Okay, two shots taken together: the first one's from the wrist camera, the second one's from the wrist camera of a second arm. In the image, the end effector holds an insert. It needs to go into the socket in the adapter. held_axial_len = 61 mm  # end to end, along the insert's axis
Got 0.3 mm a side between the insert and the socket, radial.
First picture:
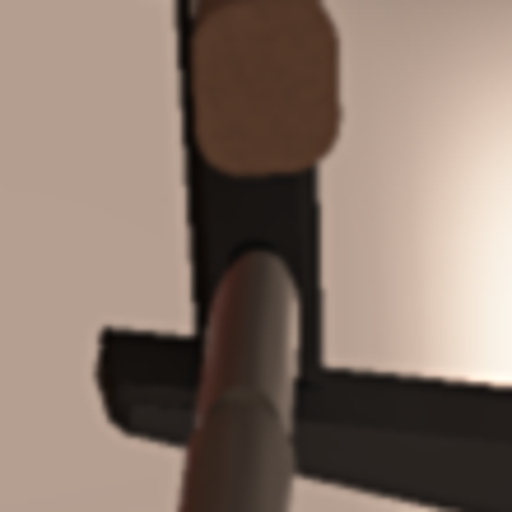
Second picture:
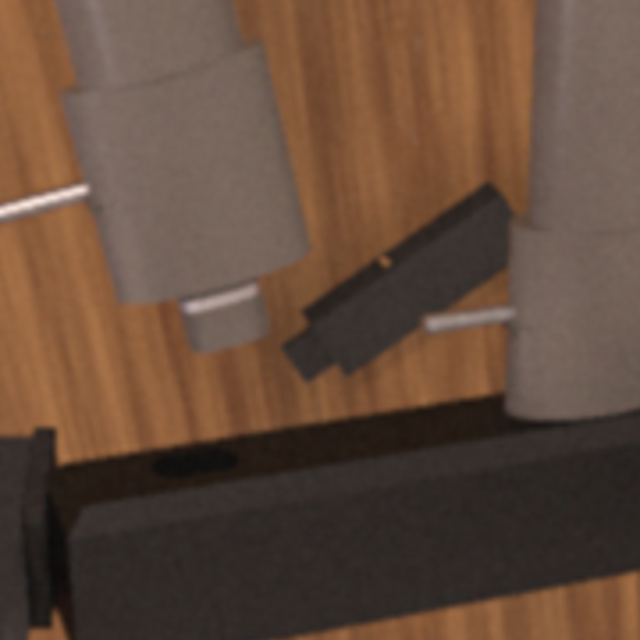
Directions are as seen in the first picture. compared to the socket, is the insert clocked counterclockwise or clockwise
clockwise

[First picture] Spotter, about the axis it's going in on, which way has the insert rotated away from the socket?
Clockwise

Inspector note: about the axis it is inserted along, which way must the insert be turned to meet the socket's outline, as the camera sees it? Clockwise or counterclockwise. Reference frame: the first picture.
counterclockwise

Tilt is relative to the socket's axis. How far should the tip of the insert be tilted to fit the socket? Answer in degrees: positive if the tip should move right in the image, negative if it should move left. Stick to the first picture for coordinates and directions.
-6.9°

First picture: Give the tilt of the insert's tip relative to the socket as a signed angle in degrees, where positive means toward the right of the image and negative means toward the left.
+6.9°

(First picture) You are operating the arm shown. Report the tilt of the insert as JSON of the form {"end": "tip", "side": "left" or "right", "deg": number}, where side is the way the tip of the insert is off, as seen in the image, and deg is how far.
{"end": "tip", "side": "right", "deg": 6.9}

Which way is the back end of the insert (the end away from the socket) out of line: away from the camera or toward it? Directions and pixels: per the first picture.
Away from the camera

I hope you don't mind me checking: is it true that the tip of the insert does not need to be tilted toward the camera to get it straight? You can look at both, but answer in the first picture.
Yes

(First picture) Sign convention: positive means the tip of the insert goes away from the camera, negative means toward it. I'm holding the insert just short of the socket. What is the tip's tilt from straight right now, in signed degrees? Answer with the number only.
-9.7

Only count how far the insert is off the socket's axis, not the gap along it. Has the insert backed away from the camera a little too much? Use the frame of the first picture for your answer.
No
